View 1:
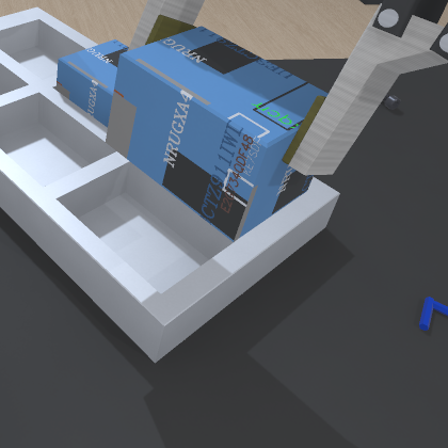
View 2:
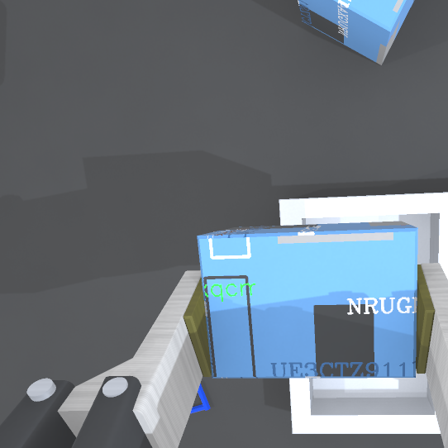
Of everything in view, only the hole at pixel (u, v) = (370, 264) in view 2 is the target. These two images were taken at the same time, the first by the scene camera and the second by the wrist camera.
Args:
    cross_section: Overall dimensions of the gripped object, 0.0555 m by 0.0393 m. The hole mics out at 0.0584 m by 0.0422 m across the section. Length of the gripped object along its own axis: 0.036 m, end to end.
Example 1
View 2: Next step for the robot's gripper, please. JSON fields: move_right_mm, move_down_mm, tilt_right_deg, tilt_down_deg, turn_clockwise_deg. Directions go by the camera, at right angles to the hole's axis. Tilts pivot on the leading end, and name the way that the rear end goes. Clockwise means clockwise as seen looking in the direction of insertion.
{"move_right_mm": 20.3, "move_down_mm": -0.6, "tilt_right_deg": 1, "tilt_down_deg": -1, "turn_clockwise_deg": 0}

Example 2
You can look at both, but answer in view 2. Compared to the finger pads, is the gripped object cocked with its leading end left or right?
Right
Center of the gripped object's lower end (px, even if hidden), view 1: [203, 167]
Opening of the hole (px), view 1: [143, 219]
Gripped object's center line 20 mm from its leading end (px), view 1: [216, 119]
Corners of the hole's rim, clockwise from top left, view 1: [55, 198], [130, 161], [236, 240], [160, 294]
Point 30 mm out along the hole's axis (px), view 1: [155, 160]
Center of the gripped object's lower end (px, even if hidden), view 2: [318, 281]
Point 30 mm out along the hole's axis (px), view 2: [375, 275]
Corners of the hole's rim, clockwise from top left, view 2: [301, 218], [439, 212], [437, 310], [306, 313]
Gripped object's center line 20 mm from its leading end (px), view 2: [313, 294]
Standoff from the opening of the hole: 40.4 mm
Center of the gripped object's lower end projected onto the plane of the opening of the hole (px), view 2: [324, 265]
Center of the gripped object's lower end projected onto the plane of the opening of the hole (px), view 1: [182, 251]
